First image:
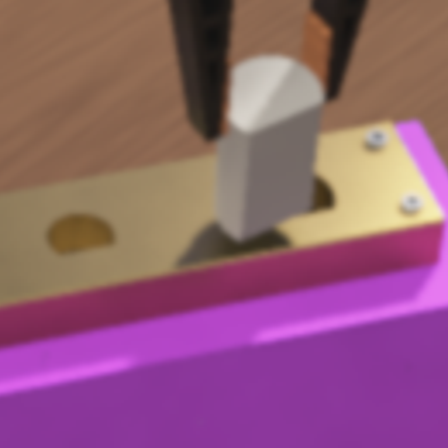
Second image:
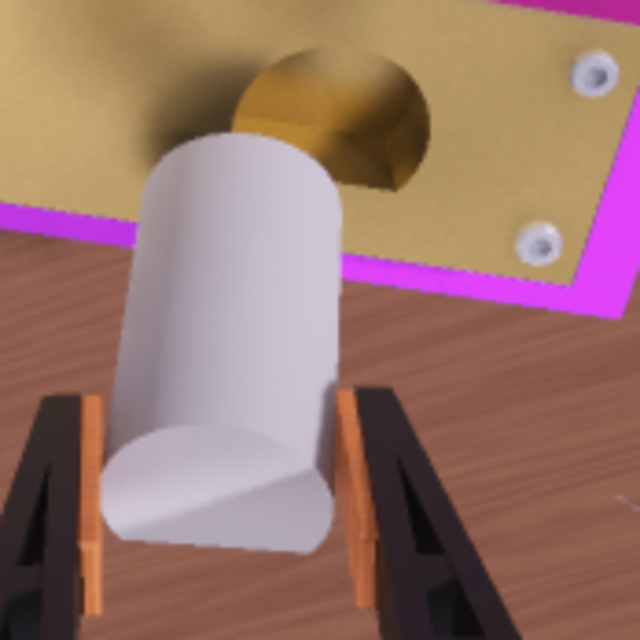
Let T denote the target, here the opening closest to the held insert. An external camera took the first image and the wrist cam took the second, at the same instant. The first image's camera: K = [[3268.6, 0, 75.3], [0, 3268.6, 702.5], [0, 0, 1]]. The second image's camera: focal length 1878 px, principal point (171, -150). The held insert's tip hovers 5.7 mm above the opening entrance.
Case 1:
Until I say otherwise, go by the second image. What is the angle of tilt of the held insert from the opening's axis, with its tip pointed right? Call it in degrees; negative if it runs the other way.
8

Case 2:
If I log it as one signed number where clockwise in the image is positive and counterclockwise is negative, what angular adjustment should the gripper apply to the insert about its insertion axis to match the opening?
11°

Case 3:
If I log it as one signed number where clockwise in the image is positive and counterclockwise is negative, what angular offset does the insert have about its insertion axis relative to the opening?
-11°

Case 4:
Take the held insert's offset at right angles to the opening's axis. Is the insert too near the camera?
No

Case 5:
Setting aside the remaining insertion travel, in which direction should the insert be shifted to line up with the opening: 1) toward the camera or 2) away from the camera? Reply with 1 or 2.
1

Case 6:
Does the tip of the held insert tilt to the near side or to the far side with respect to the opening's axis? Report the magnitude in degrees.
8° to the near side

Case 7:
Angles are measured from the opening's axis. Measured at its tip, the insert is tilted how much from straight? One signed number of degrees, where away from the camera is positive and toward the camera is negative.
-8°
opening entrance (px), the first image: (287, 198)
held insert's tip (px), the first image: (262, 205)
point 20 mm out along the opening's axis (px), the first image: (295, 122)
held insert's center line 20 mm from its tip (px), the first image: (267, 143)
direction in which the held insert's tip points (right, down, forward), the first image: [0.00, 0.47, 0.88]
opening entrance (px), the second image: (331, 132)
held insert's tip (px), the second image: (241, 208)
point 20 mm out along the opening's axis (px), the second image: (353, 253)
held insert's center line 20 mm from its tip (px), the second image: (227, 367)
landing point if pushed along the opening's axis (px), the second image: (238, 175)
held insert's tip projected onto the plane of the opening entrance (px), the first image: (260, 226)
